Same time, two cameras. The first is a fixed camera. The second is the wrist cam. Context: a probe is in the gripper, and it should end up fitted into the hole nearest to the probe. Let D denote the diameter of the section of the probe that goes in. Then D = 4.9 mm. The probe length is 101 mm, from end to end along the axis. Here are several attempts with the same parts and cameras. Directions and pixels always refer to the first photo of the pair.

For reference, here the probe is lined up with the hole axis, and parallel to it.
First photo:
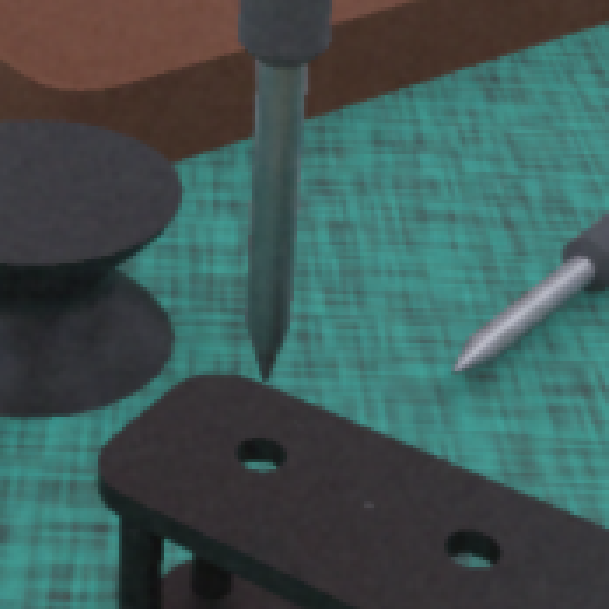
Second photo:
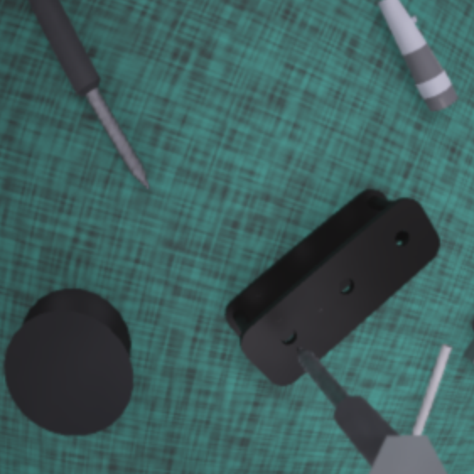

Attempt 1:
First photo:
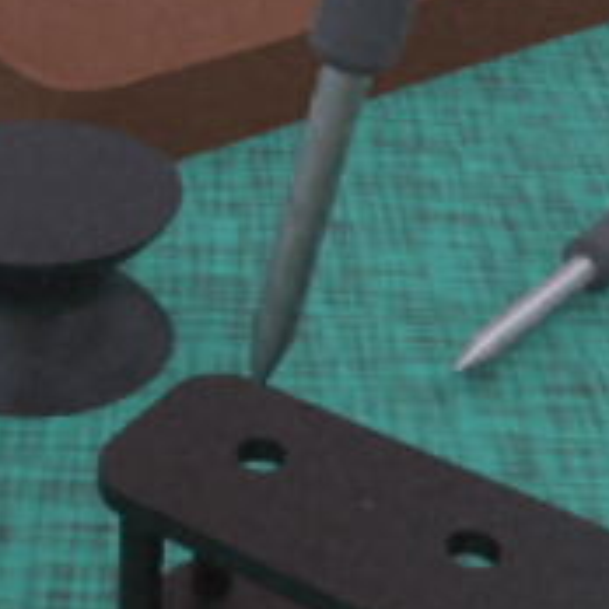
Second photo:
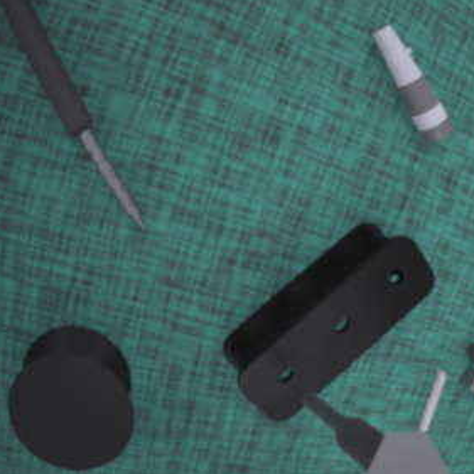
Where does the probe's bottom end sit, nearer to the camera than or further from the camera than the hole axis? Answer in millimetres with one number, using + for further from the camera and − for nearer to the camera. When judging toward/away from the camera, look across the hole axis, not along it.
-3.0
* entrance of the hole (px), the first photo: (261, 453)
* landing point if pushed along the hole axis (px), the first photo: (251, 470)
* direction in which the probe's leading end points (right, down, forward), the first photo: [-0.22, 0.94, 0.26]
